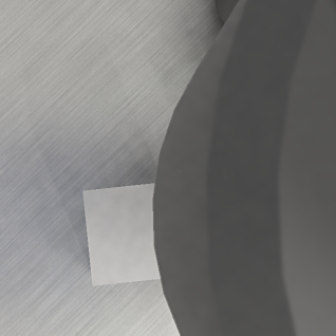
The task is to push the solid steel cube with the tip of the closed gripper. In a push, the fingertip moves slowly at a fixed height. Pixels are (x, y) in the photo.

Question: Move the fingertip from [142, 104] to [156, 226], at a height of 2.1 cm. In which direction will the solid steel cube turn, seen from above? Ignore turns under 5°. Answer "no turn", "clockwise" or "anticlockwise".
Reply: clockwise
